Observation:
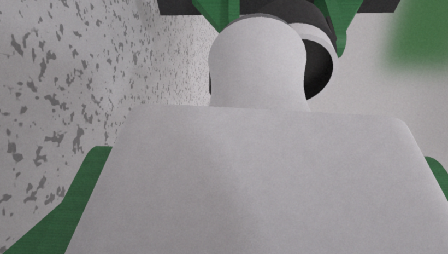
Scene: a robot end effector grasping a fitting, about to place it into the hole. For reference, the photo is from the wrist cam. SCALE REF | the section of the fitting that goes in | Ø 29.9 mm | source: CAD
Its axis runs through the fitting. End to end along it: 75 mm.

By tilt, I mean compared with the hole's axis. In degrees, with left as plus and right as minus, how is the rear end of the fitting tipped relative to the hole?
+2°
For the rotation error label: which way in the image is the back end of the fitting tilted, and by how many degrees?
Left, 2°
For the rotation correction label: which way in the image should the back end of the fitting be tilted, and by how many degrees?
Right, 2°
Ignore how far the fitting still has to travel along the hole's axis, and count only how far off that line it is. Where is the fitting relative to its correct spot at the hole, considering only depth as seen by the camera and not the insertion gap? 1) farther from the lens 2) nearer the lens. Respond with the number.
2
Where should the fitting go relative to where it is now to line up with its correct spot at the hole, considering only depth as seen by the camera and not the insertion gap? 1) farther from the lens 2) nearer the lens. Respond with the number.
1
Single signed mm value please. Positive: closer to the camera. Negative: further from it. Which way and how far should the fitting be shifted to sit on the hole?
-14.0
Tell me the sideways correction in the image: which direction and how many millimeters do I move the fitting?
Right, 11.4 mm
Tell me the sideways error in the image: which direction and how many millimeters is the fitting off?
Left, 11.4 mm
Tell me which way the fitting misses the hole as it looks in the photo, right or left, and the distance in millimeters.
Left, 11.4 millimeters
